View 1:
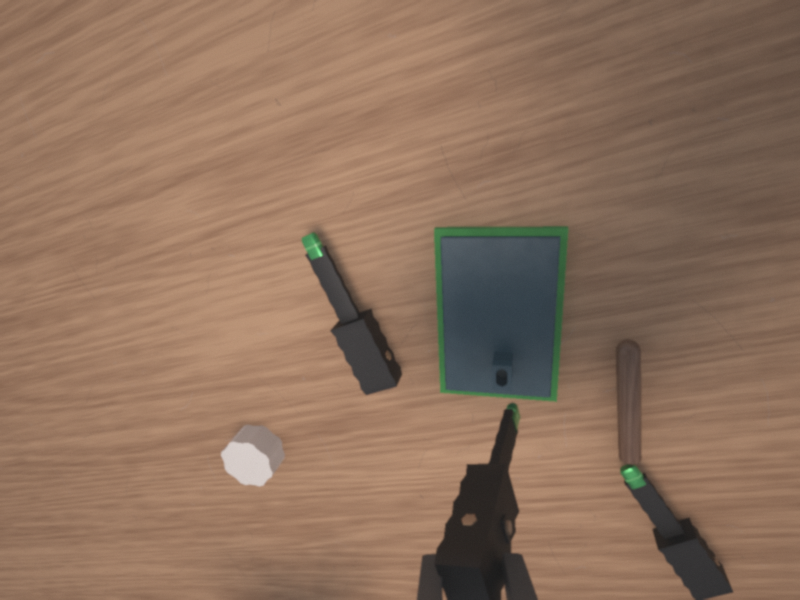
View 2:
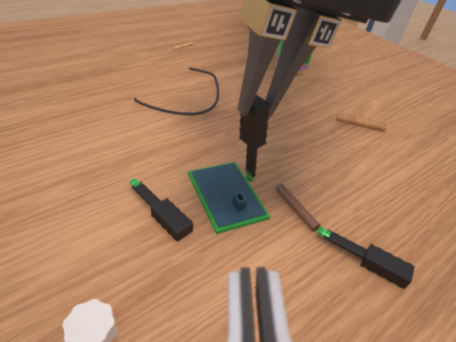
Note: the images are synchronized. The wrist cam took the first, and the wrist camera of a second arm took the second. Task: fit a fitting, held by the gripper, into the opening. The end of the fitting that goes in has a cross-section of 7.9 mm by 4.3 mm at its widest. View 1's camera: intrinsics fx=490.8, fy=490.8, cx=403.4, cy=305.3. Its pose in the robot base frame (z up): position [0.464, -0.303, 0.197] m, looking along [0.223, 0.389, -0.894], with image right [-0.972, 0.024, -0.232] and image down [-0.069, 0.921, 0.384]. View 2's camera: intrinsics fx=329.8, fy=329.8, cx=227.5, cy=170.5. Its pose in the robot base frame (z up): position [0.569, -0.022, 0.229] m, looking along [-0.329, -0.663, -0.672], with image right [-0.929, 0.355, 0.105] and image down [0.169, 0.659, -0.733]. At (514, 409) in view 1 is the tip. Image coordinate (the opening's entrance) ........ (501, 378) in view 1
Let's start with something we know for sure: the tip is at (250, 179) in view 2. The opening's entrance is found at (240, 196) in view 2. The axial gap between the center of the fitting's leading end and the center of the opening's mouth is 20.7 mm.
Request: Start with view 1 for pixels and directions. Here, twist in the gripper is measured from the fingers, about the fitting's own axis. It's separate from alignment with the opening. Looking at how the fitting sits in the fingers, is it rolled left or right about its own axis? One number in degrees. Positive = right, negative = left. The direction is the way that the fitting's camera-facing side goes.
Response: -14
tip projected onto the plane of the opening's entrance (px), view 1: (515, 380)
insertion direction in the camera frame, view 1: [0.23, -0.38, 0.89]
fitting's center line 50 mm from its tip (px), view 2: (253, 132)
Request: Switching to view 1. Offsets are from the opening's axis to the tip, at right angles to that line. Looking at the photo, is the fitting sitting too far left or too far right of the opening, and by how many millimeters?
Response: Too far right, 6 mm
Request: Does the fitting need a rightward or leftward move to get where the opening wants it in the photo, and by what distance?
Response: Leftward, 6 mm
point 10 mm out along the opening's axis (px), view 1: (500, 391)
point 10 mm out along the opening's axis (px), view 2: (241, 188)
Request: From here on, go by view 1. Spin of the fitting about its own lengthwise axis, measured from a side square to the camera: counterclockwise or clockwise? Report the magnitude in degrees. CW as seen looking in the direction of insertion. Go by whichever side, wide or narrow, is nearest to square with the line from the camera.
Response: counterclockwise, 25°
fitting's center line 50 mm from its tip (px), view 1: (487, 507)
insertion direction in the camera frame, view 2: [-0.10, 0.73, 0.67]
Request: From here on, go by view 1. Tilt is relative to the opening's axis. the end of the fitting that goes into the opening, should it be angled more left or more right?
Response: left
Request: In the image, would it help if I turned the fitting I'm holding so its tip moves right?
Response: No
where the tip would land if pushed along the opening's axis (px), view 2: (246, 196)
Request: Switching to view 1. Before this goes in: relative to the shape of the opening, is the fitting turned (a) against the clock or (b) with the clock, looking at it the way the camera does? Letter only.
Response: a
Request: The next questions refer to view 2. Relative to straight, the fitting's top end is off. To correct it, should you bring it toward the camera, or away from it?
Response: away
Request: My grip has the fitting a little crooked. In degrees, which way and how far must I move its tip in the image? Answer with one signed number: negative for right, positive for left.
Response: 6°
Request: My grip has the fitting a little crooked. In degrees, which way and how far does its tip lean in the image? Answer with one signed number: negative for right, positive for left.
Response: -6°
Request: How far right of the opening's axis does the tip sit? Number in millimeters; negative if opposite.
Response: 5
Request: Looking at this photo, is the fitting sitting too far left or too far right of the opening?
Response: It's sitting too far right.
